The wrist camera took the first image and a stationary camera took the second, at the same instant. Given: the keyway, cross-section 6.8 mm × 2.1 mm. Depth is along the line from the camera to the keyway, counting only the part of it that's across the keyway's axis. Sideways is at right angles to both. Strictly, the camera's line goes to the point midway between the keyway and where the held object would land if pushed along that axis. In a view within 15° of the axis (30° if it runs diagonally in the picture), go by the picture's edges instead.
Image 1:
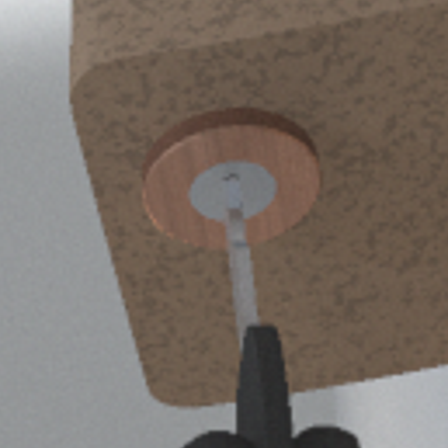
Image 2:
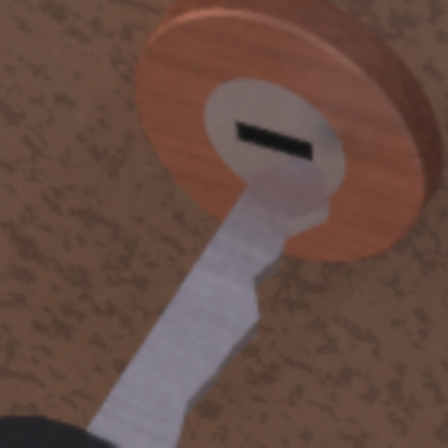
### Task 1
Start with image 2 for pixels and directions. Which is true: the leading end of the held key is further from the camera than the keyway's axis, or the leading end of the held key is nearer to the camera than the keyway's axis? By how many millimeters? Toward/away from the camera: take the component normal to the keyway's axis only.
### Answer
Nearer, 2.1 mm
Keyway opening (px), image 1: [232, 191]
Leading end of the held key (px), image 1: [229, 182]
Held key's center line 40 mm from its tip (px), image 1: [260, 415]
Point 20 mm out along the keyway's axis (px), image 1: [247, 297]
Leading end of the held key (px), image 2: [309, 170]
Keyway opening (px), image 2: [274, 140]
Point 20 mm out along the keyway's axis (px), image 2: [157, 317]
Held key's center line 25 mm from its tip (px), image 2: [161, 401]
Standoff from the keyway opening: 2.1 mm
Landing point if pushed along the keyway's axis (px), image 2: [321, 152]
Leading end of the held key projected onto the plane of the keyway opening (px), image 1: [228, 172]
